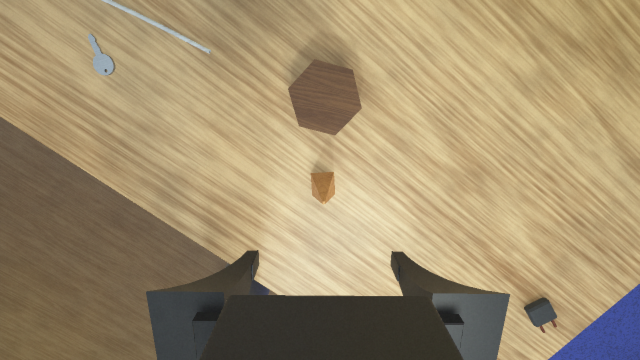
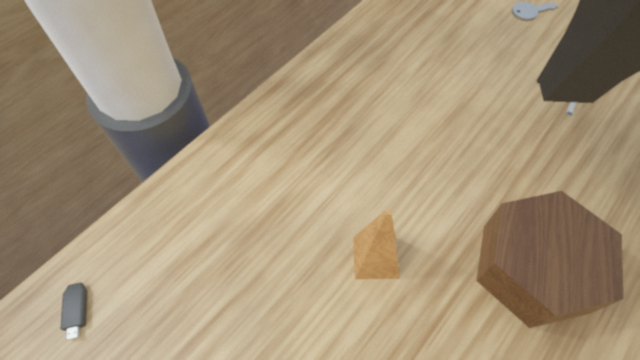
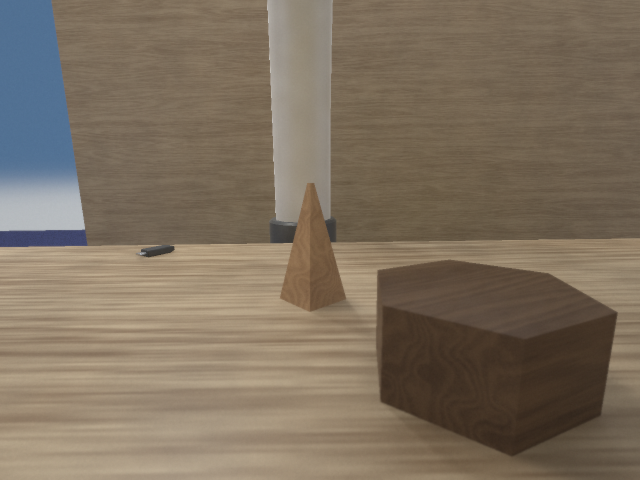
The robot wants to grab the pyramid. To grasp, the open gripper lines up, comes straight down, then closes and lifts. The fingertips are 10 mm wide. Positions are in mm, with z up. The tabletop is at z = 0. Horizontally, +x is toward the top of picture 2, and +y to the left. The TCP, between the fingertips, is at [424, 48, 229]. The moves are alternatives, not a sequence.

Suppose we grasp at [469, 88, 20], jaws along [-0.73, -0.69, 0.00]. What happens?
A finger hits the pyramid on the way in.

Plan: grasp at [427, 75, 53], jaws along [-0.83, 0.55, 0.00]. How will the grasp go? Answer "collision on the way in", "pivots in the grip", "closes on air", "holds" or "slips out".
slips out

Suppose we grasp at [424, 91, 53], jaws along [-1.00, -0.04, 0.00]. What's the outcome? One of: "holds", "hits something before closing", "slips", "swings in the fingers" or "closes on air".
closes on air

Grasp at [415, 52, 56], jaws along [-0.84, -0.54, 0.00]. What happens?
A finger catches its edge, and pushes it aside.

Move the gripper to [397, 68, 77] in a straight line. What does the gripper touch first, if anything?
Nothing
